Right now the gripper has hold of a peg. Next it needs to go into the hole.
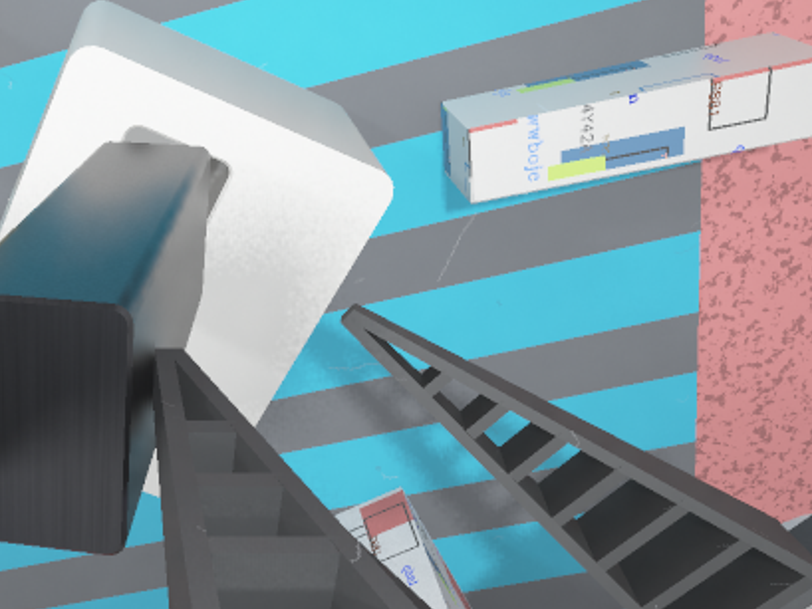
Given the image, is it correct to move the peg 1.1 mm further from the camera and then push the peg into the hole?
No. Tilt the peg's rear end 8° to the right and 7° further from the camera, pivoting on its tip. Twist it 23° clockwise, as seen from its rear end. Then make that move, and guide it straight in.
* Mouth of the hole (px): (149, 216)
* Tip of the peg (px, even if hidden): (151, 223)
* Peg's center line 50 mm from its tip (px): (105, 305)
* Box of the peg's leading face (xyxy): [98, 143, 208, 300]
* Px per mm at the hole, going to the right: 4.9
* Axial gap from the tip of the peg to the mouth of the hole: 6.9 mm
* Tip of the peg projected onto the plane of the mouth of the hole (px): (151, 211)
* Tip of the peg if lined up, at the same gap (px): (149, 228)
